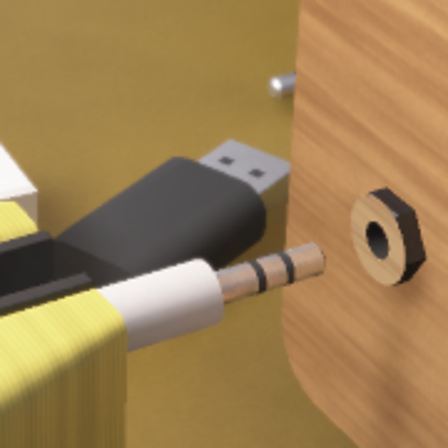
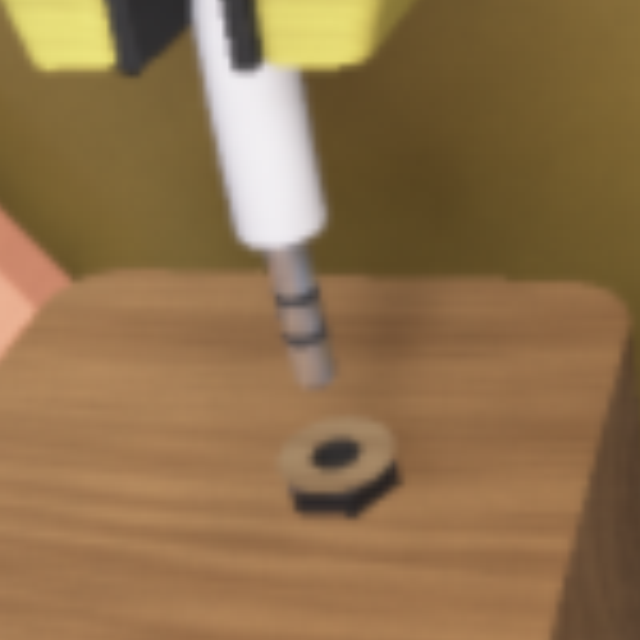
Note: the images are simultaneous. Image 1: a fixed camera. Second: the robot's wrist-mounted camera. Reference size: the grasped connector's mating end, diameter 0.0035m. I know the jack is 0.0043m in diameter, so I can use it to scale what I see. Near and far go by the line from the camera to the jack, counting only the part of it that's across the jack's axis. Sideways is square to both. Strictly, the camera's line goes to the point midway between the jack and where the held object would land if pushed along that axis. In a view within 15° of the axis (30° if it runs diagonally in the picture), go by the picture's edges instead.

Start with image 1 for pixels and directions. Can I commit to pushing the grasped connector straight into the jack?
Yes. It's lined up and straight, so guide it straight in.
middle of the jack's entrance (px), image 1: (377, 240)
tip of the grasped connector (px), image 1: (319, 257)
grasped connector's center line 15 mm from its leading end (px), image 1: (197, 294)
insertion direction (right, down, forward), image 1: [0.90, -0.21, 0.39]
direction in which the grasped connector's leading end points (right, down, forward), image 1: [0.90, -0.21, 0.39]
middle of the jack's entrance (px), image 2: (336, 454)
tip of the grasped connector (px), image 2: (317, 379)
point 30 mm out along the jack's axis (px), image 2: (259, 115)
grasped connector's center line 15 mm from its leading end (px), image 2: (278, 210)
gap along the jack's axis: 7.4 mm
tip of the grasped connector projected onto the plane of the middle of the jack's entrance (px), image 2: (336, 454)
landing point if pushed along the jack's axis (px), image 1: (377, 239)
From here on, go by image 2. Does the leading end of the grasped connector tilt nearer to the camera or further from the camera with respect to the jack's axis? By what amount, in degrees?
0°
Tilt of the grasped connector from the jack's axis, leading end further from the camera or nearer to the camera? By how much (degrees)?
0°
